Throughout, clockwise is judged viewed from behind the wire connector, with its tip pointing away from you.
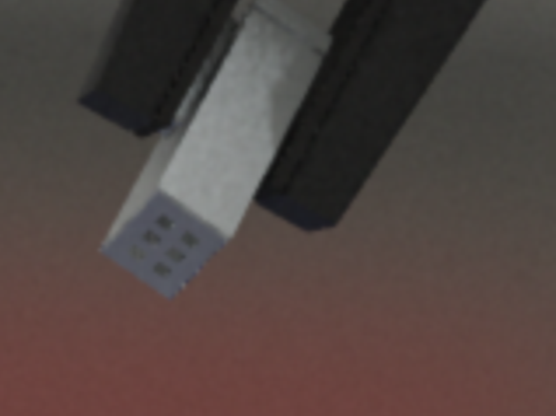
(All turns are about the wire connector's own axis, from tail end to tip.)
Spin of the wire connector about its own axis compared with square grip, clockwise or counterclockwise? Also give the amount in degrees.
counterclockwise, 4°

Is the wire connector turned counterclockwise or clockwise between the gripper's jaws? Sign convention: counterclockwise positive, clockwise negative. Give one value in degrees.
4
